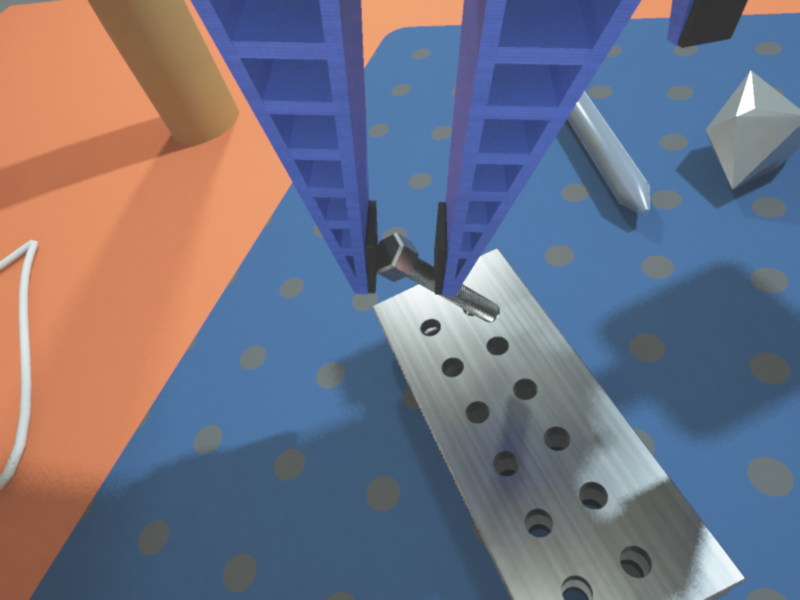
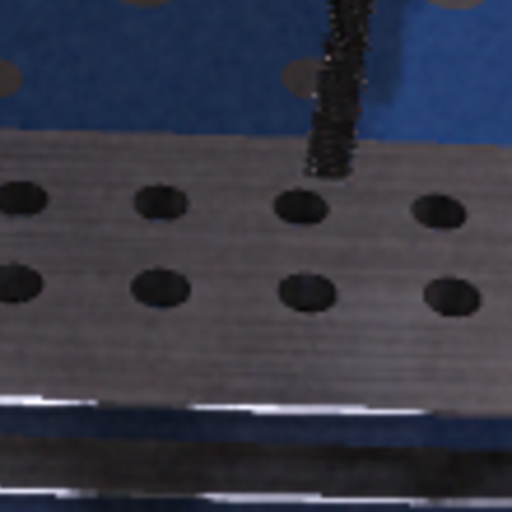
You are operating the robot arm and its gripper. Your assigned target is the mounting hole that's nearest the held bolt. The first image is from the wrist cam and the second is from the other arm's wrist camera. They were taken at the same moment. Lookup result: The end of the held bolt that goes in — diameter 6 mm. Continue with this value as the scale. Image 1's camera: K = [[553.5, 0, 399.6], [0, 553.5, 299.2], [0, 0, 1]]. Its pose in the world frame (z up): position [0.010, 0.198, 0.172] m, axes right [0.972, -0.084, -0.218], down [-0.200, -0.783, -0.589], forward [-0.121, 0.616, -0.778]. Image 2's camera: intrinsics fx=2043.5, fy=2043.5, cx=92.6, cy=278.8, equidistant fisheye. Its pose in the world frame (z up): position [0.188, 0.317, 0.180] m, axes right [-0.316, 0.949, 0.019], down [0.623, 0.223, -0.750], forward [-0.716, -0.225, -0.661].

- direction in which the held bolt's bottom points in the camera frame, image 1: [0.69, 0.35, 0.63]
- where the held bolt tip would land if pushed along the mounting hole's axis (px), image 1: [496, 344]
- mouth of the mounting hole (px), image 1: [497, 345]
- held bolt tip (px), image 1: [491, 313]
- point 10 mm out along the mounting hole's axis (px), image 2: [315, 225]
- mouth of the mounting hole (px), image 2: [307, 292]

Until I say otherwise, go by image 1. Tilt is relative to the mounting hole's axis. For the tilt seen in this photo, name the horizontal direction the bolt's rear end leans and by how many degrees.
Left, 31.4°

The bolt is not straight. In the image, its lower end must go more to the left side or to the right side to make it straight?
left

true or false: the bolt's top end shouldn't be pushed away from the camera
false

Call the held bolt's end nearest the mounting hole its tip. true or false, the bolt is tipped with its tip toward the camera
false
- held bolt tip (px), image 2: [327, 179]
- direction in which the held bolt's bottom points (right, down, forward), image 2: [-0.13, 0.98, 0.17]

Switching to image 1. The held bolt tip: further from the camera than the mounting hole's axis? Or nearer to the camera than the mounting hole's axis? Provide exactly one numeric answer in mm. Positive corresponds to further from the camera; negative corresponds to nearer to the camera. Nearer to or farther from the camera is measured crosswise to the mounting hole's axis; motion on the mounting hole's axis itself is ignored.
0.6
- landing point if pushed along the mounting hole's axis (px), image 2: [313, 293]
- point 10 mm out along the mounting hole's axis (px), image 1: [494, 327]
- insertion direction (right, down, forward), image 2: [-0.02, 0.75, 0.66]
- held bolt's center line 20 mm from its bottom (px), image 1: [446, 287]

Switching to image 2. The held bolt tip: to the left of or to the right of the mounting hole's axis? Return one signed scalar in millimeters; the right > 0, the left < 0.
0.6

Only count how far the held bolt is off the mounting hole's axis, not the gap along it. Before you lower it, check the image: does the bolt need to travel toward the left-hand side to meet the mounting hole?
Yes
